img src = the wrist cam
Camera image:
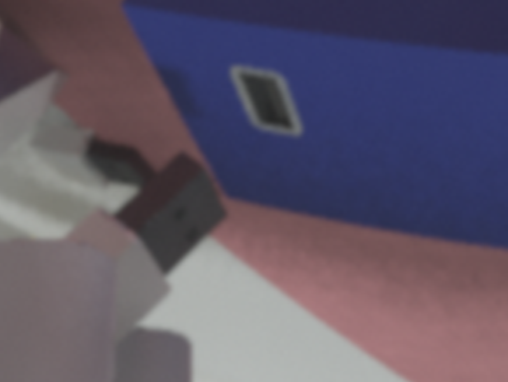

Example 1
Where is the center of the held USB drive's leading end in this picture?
(205, 183)
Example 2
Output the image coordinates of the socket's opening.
(267, 101)
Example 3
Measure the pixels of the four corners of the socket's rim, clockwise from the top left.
(237, 70), (275, 77), (295, 130), (259, 124)
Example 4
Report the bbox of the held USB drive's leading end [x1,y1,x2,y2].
[181, 148, 229, 216]
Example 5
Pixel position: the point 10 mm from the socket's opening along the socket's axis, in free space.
(240, 166)
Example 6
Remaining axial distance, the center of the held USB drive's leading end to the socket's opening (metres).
0.013 m
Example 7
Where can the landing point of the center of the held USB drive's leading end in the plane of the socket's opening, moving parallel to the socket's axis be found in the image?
(243, 99)
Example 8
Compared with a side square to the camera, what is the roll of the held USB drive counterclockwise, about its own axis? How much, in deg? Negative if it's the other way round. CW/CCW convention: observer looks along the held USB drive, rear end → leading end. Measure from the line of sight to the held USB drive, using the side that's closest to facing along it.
+32
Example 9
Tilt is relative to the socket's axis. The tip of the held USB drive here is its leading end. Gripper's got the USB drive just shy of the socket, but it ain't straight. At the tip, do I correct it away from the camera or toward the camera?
Away
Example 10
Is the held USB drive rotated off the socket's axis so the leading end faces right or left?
Right
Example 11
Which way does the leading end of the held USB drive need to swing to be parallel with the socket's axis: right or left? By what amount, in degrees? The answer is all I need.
21° left
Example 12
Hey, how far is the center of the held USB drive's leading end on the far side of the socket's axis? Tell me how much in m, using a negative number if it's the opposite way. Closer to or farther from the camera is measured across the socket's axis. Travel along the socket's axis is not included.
+0.002
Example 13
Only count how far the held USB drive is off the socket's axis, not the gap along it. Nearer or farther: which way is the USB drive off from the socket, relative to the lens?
Farther
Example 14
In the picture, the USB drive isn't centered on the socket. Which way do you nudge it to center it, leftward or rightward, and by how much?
Rightward, 3 mm
